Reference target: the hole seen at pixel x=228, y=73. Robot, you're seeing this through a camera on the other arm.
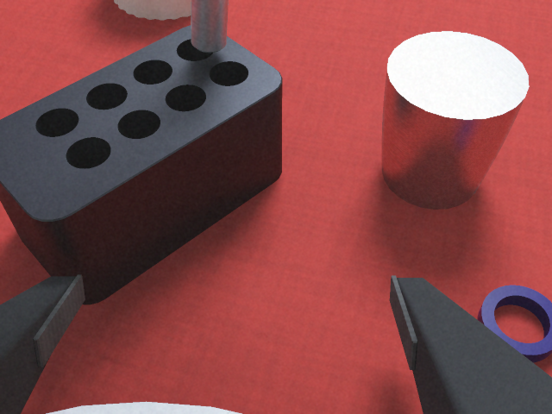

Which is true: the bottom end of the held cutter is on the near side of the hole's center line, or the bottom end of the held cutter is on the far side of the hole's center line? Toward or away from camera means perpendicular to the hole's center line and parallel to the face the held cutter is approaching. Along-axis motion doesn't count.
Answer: Far side

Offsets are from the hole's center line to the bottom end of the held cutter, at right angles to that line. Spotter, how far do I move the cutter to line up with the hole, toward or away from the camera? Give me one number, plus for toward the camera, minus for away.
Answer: +9.1 mm

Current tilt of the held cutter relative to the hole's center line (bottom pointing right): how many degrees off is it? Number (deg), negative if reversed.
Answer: -7

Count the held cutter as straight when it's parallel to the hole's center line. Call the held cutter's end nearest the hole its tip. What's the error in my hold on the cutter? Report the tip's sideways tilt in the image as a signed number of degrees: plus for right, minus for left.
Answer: -7°

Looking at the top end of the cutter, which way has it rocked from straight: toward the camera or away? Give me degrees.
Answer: Away from the camera, 3°

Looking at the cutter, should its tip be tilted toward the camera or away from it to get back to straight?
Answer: away
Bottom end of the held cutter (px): [208, 45]
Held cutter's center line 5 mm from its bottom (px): [209, 29]
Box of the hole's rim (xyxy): [209, 61, 248, 86]
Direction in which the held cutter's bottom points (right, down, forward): [-0.10, 0.69, 0.72]
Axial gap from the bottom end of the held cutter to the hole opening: 3.8 mm
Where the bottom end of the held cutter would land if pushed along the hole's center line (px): [209, 55]
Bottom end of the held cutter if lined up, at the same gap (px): [228, 62]
